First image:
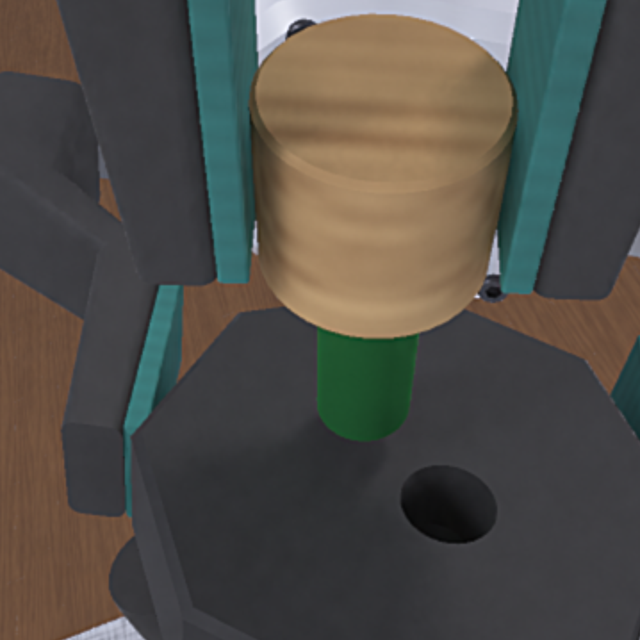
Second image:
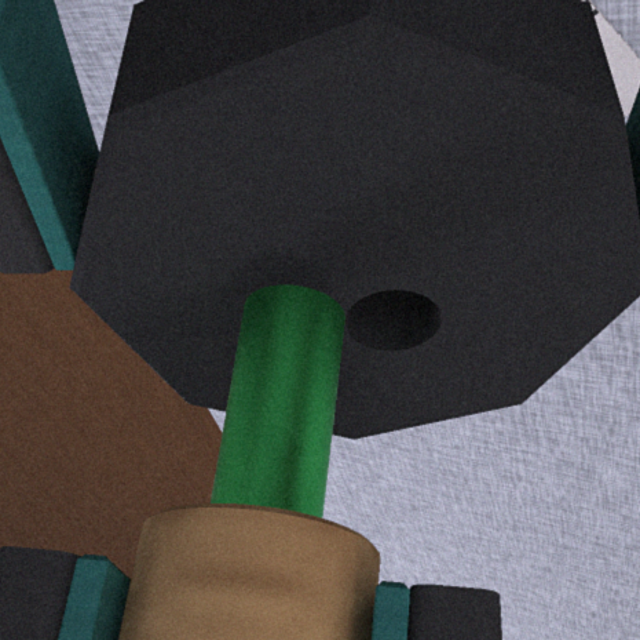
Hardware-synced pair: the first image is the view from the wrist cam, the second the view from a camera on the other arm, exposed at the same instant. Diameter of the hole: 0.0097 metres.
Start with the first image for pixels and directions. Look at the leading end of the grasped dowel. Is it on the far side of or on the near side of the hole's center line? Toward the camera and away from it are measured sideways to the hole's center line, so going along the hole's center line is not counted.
far side

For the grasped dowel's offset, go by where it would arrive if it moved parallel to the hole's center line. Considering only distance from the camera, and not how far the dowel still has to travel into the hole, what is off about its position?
It is too far from the camera

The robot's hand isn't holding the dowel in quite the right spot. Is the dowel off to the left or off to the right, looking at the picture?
It's off to the left.

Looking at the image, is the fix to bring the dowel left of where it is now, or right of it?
The fix is to bring it right.

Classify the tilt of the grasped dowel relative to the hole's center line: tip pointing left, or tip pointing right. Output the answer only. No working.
right

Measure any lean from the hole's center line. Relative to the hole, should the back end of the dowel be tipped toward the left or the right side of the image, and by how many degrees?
Toward the right side, 4 degrees

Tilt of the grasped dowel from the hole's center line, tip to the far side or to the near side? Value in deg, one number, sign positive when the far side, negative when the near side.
9

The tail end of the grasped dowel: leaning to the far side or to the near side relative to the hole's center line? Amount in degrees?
near side, 9°

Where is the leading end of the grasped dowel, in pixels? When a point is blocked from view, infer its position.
(363, 402)

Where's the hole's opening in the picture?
(448, 503)

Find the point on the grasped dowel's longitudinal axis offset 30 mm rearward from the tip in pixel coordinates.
(379, 169)

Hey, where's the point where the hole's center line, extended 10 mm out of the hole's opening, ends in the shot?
(471, 436)

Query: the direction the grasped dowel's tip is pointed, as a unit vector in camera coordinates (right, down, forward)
[-0.03, 0.55, 0.83]

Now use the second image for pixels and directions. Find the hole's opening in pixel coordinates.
(393, 321)

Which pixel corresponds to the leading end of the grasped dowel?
(295, 313)

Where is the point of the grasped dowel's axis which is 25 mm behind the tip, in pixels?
(255, 589)

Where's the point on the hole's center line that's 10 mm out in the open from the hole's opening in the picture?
(397, 404)

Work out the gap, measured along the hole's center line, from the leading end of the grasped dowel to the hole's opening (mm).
4.9 mm

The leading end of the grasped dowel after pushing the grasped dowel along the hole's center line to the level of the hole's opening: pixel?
(296, 272)

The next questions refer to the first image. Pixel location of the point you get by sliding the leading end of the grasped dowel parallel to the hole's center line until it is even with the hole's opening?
(356, 435)

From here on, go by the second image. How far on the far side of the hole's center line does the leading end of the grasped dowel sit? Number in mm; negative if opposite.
-7.5
